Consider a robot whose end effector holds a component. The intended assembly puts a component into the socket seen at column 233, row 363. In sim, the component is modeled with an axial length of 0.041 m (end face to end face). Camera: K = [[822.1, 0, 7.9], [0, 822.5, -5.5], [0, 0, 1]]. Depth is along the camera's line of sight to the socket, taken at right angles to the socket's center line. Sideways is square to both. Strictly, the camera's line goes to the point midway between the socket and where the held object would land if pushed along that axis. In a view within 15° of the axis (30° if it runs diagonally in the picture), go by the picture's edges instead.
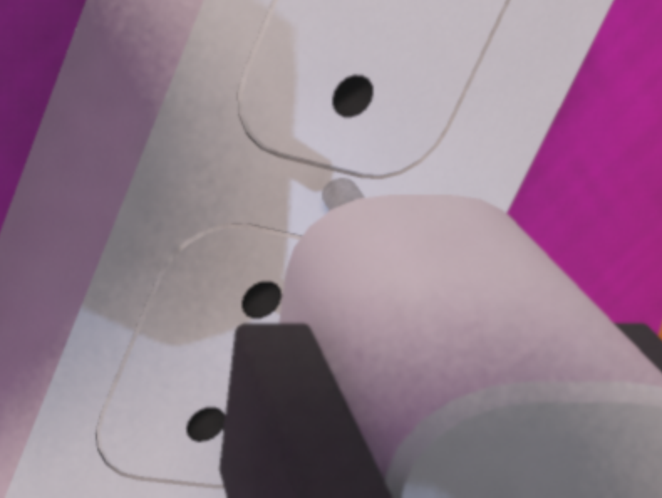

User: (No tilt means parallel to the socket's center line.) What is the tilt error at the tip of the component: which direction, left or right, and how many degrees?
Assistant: Right, 12°
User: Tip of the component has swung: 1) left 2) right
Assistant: 2
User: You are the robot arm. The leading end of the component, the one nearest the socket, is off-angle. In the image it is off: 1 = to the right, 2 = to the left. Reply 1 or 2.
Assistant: 1
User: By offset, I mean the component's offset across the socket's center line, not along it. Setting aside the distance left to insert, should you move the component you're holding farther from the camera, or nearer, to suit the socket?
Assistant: Farther
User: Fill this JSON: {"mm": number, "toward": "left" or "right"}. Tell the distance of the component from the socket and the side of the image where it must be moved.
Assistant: {"mm": 17.9, "toward": "left"}
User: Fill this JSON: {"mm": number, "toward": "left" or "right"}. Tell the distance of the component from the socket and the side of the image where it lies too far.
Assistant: {"mm": 17.9, "toward": "right"}
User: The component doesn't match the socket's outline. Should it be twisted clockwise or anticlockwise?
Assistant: clockwise
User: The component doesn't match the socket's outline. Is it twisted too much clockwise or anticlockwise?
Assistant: anticlockwise
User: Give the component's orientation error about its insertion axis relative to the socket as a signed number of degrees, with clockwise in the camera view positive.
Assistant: -20°
